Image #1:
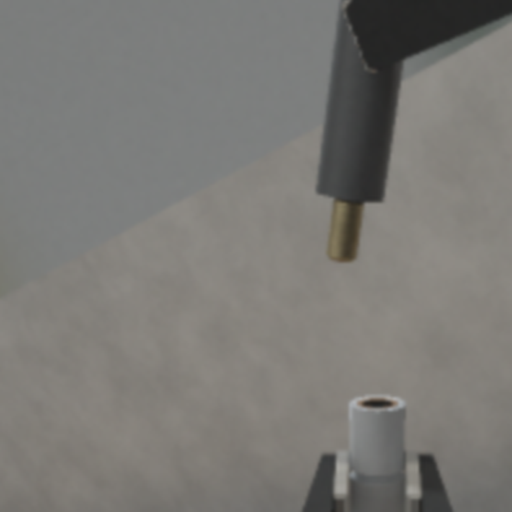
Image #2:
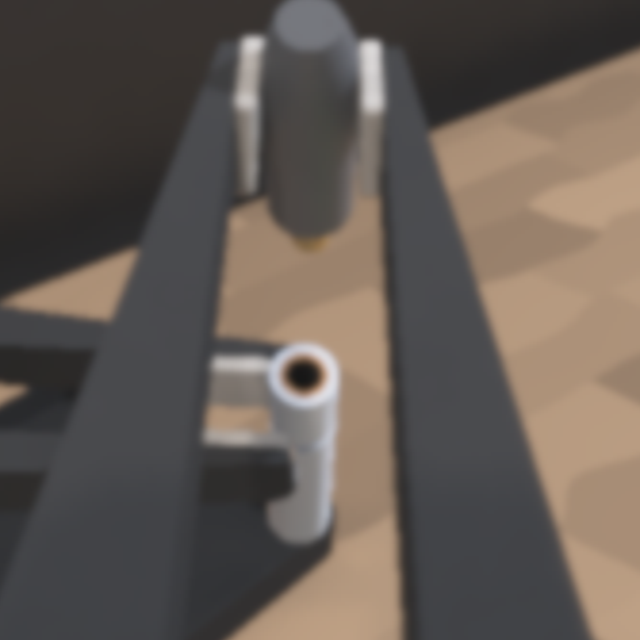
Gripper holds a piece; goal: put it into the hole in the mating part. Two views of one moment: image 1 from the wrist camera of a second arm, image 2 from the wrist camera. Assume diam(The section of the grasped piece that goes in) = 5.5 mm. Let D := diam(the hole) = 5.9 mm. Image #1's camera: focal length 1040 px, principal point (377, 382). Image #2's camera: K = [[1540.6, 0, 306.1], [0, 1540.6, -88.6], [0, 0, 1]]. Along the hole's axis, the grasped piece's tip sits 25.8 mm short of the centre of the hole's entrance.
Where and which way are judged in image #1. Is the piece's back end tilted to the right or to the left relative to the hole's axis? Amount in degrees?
Right, 8°
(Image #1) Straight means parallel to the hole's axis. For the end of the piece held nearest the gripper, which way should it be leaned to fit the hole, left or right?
left
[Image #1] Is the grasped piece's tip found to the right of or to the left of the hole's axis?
Left
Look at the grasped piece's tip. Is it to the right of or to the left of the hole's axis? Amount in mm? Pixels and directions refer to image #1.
Left, 6 mm
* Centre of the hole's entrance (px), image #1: (377, 403)
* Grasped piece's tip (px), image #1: (341, 260)
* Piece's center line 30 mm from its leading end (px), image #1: (365, 82)
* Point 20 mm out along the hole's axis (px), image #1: (377, 293)
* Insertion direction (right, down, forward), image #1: [0.00, 0.97, 0.25]
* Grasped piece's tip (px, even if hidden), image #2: (310, 237)
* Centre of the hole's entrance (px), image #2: (304, 375)
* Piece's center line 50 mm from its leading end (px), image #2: (309, 36)
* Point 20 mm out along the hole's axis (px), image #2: (306, 299)
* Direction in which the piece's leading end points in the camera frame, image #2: [0.00, 0.63, 0.78]
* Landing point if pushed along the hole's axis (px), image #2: (306, 337)
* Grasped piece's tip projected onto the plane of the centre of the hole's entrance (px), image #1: (342, 403)
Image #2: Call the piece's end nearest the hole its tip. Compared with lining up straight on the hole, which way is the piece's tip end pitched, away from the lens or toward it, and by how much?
Away from the lens, 8°
